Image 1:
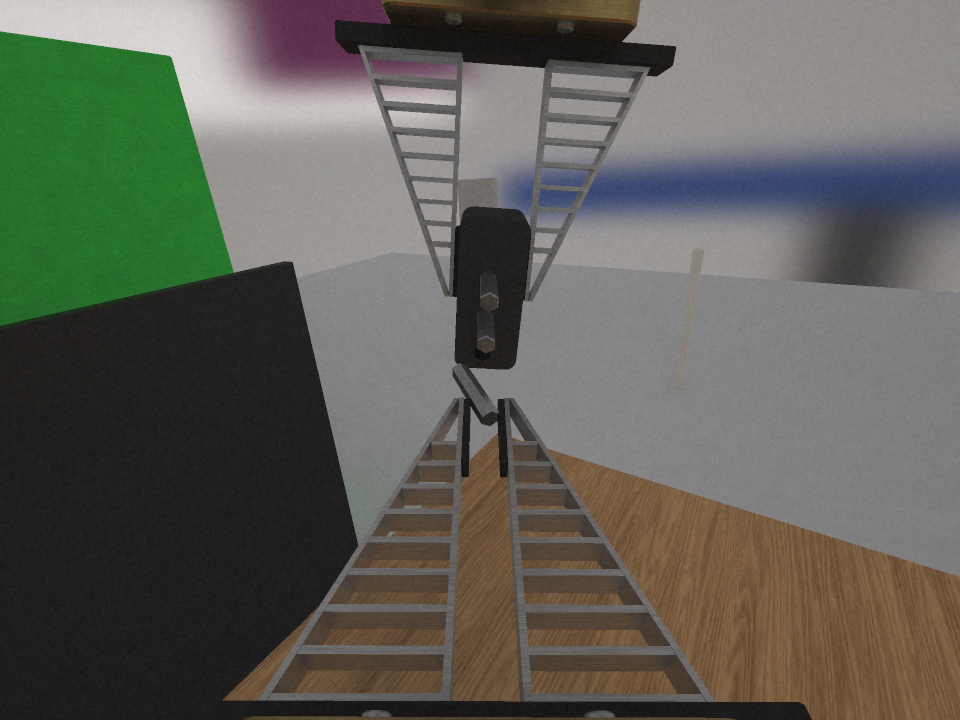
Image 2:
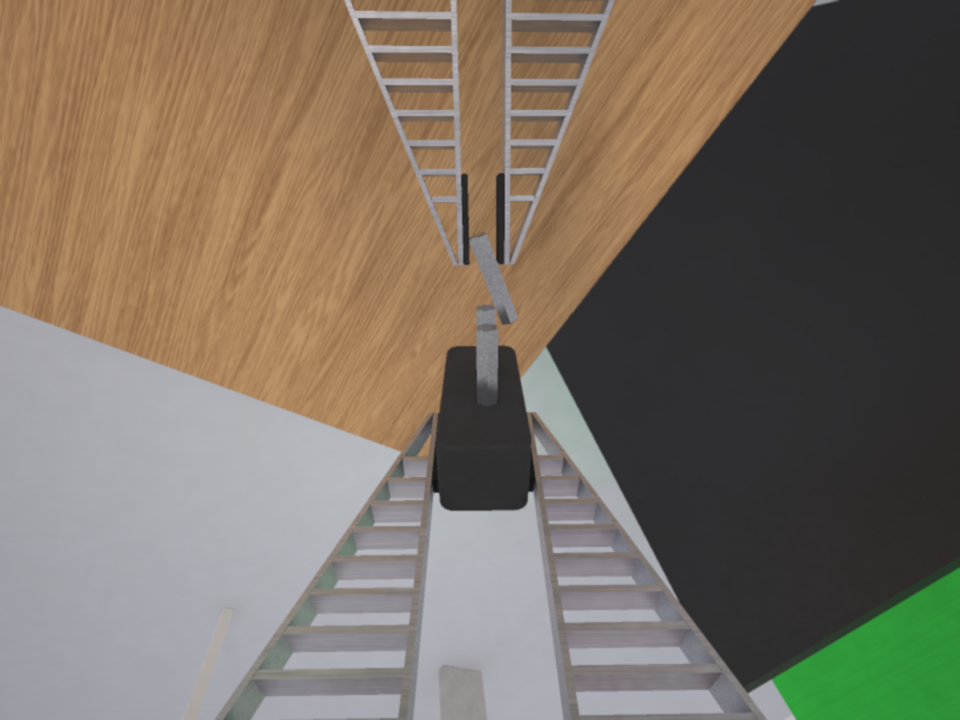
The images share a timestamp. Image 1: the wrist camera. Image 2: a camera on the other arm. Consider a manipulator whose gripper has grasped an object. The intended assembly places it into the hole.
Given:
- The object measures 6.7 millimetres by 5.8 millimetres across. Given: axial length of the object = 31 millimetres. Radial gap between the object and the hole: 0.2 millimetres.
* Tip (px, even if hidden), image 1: [459, 370]
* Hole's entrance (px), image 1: [482, 353]
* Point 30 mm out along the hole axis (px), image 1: [483, 394]
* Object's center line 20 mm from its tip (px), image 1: [478, 399]
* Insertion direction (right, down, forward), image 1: [0.00, -0.47, 0.88]
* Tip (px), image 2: [509, 320]
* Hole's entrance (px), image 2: [484, 353]
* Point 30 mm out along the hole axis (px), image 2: [484, 270]
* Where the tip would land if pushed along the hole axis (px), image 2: [509, 351]
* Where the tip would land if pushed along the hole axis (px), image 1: [460, 355]

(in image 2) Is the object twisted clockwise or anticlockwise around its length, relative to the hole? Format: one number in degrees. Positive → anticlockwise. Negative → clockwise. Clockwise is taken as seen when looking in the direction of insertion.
3

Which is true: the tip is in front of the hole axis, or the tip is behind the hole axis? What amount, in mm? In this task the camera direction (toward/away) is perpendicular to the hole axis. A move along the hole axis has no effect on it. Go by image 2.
Behind, 1.9 mm

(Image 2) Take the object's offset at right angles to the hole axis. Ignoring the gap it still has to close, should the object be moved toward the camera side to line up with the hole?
Yes

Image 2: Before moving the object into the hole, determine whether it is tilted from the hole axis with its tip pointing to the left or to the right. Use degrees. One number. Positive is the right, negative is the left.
21

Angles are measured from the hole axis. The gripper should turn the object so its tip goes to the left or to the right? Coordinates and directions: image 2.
So the tip goes to the left.
